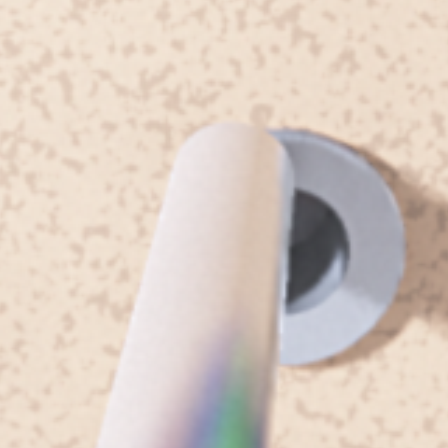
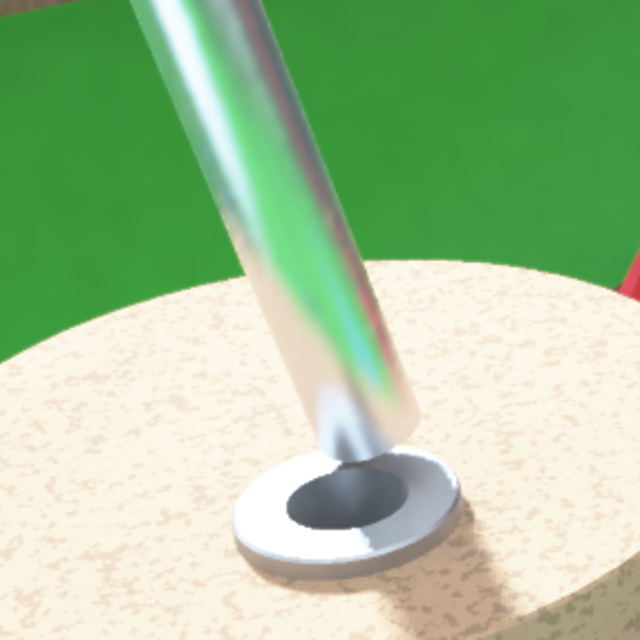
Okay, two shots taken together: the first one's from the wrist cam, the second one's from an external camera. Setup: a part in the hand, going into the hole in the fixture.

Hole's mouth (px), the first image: (284, 251)
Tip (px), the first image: (233, 178)
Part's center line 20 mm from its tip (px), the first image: (216, 272)
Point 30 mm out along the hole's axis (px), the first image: (299, 340)
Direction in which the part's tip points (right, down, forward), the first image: [0.01, -0.30, 0.96]
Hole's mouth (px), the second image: (347, 498)
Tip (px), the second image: (370, 429)
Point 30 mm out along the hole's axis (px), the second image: (312, 244)
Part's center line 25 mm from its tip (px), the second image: (293, 239)
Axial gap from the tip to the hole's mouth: 3.3 mm
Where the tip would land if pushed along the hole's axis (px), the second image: (373, 454)
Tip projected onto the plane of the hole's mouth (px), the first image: (233, 172)
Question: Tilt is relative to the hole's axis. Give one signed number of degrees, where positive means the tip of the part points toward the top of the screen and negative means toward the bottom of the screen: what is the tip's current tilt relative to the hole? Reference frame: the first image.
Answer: 12
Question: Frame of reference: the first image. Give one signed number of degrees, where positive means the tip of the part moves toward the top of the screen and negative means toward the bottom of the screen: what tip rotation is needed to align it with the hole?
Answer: -12
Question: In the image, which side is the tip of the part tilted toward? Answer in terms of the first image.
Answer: Right
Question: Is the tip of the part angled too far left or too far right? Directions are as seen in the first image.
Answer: Too far right
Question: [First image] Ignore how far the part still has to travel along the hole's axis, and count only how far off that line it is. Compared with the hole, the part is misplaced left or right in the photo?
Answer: Left
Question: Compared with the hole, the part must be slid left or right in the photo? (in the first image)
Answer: Right
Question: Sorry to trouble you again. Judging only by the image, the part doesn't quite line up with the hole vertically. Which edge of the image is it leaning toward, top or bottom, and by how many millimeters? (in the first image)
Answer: Top, 8.0 mm
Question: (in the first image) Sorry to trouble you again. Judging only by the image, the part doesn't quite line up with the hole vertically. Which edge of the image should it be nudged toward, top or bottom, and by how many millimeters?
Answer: Bottom, 8.0 mm
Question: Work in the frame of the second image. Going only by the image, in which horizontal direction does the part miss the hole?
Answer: Rightward
